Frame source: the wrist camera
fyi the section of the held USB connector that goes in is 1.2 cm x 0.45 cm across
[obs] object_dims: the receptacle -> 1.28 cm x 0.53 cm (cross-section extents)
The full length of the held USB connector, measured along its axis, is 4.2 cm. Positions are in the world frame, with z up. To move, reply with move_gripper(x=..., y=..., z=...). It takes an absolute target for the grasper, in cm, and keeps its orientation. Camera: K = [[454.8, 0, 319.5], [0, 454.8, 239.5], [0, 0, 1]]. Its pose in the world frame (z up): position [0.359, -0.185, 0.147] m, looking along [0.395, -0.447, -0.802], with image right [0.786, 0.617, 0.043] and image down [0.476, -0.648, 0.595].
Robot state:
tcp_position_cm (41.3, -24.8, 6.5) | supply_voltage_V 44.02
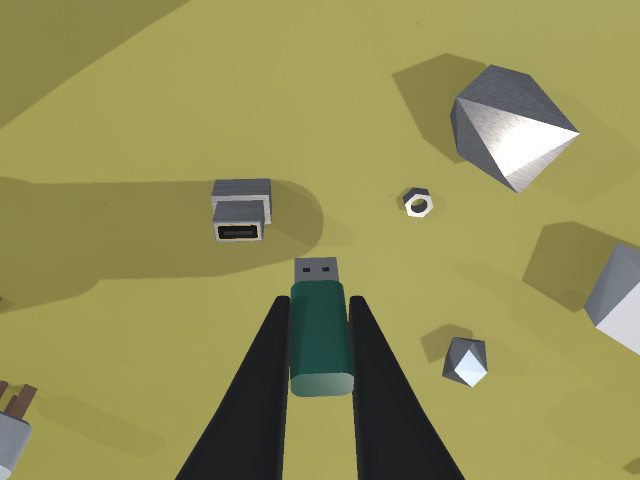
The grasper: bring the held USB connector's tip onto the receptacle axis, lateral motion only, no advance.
move_gripper(x=39.5, y=-26.5, z=6.5)
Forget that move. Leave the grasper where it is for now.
move_gripper(x=41.3, y=-24.8, z=6.5)
